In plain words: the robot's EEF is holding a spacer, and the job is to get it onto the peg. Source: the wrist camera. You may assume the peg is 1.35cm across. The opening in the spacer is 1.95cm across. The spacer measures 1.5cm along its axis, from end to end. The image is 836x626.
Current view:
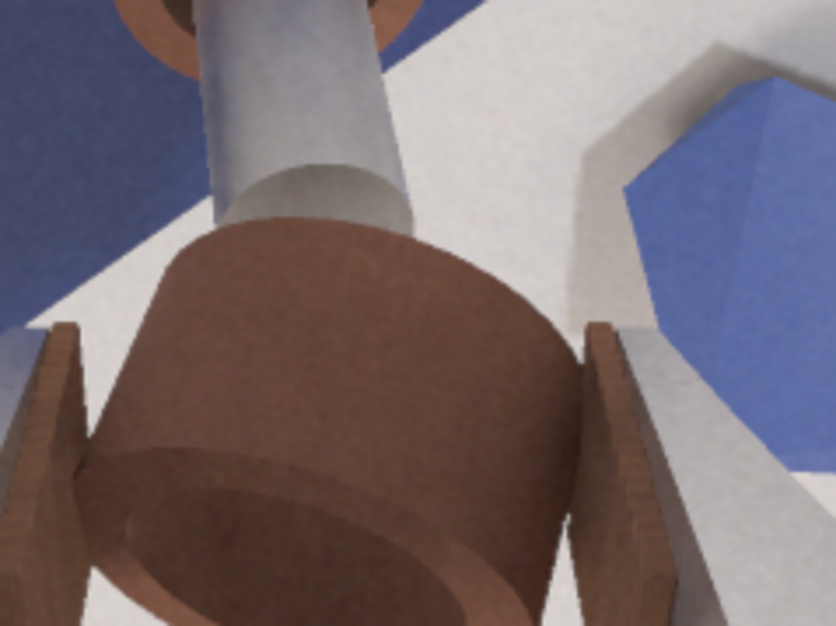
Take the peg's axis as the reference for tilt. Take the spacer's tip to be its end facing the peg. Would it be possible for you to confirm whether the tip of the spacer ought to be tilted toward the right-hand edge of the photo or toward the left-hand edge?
It ought to be tilted toward the left-hand edge.

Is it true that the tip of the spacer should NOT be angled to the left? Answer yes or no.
no

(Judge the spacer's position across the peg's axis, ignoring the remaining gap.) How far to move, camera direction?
3.8 mm away from the camera.

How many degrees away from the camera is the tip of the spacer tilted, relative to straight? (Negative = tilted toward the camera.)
-6°

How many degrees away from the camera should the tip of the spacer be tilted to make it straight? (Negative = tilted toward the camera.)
6°

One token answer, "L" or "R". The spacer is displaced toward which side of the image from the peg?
R

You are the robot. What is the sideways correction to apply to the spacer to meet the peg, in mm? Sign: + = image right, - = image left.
-2.1 mm

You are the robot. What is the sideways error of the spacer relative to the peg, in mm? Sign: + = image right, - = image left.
+2.1 mm
